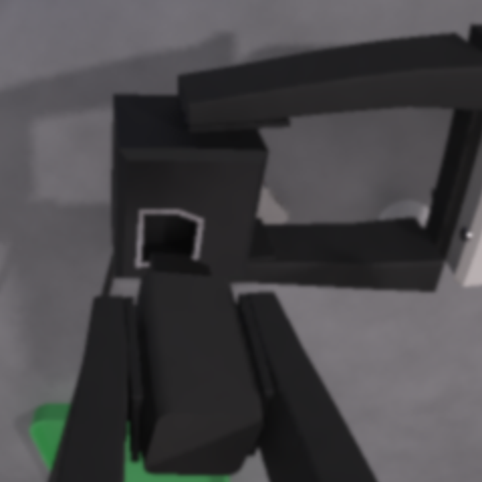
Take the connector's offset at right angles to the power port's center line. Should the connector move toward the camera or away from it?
away

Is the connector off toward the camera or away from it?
toward

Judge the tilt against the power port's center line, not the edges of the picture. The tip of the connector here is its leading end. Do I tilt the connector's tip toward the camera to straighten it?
Yes.

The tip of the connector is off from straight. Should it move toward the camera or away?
toward

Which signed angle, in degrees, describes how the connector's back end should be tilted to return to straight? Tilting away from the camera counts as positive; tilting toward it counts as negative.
+2°

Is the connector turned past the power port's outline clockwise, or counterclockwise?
clockwise

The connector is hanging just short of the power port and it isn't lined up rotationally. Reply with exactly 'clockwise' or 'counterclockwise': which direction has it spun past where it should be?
clockwise

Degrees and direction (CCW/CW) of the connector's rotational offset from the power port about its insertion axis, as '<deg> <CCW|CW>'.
6 CW
